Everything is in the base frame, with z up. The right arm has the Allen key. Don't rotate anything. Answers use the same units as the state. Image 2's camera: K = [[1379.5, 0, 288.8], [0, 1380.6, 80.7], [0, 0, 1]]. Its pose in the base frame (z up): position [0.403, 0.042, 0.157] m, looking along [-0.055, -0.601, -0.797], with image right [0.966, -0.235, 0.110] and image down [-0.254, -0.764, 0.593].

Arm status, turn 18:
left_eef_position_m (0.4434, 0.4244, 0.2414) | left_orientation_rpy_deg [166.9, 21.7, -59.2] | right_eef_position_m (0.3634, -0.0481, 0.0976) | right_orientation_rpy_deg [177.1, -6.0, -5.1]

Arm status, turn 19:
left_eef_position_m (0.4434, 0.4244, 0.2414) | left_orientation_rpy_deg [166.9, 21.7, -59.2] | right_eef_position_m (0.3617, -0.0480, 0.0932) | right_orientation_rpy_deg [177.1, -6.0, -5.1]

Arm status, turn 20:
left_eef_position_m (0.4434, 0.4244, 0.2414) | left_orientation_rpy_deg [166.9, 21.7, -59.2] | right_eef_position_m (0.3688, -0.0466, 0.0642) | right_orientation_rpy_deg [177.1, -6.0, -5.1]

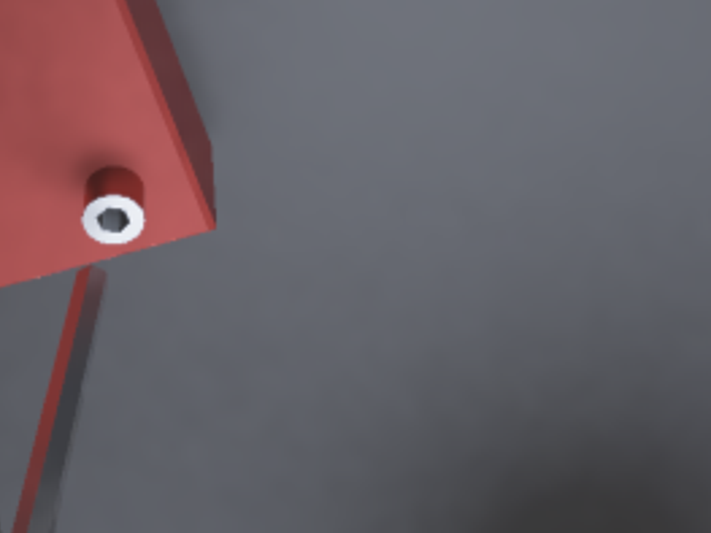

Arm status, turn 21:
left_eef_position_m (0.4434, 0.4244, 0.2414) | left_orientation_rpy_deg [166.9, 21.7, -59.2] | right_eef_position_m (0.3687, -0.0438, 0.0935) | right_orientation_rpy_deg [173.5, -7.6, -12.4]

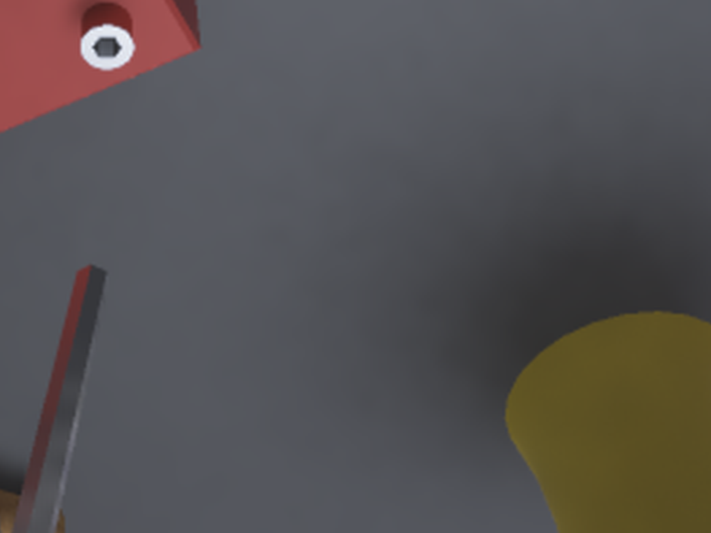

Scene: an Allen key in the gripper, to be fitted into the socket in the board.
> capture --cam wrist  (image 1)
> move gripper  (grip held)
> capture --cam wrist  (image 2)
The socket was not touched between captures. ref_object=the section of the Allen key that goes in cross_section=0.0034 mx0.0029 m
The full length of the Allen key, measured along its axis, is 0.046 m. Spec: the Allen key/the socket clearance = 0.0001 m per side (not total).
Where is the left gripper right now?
(0.4434, 0.4244, 0.2414)
